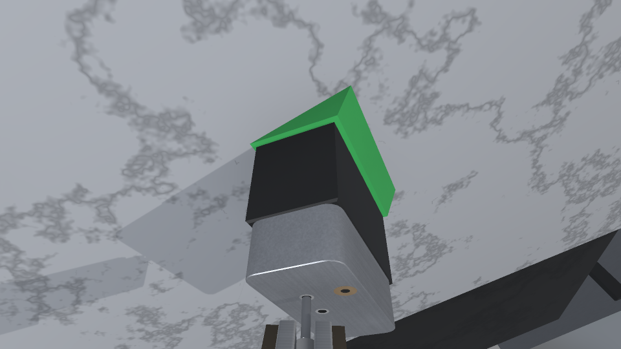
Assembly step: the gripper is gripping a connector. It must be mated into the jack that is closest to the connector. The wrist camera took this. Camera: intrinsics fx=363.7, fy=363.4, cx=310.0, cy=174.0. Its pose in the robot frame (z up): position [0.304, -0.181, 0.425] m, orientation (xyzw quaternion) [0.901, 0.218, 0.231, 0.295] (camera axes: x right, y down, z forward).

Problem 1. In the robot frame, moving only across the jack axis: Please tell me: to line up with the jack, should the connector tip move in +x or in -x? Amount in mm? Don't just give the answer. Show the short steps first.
Move right ≈ 0.0 mm, along [0.81, 0.51, 0.30]
Move away from the camera ≈ 0.7 mm, along [0.57, -0.81, -0.14]
x: 0.0 × 0.81 + 0.7 × 0.57 = 0.4 mm
So: 0.4 mm +x

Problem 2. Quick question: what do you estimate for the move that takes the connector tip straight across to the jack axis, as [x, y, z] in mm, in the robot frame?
[0.4, -0.5, -0.1]

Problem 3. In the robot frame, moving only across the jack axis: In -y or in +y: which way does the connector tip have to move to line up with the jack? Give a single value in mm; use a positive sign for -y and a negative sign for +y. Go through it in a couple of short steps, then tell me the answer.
Move right ≈ 0.0 mm, along [0.81, 0.51, 0.30]
Move away from the camera ≈ 0.7 mm, along [0.57, -0.81, -0.14]
y: 0.0 × 0.51 + 0.7 × -0.81 = -0.6 mm
So: 0.6

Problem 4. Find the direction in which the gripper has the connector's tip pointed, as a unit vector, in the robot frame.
[0.18, 0.28, -0.94]

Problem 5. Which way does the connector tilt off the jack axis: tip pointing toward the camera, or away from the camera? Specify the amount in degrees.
0°

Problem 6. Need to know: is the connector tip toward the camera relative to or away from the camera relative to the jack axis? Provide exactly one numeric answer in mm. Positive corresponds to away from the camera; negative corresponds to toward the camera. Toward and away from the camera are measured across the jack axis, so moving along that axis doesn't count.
-0.7

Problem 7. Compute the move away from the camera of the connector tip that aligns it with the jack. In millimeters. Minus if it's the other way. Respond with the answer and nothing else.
0.7

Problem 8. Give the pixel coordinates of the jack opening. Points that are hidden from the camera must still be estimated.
(306, 297)

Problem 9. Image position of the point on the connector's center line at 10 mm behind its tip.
(305, 320)

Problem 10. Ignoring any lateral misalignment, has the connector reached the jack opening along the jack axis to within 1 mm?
yes

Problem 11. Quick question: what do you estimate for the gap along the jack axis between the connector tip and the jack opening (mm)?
0.2

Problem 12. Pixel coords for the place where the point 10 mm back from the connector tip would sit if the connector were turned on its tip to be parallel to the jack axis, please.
(306, 320)

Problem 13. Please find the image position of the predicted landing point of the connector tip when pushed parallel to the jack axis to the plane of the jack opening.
(306, 296)
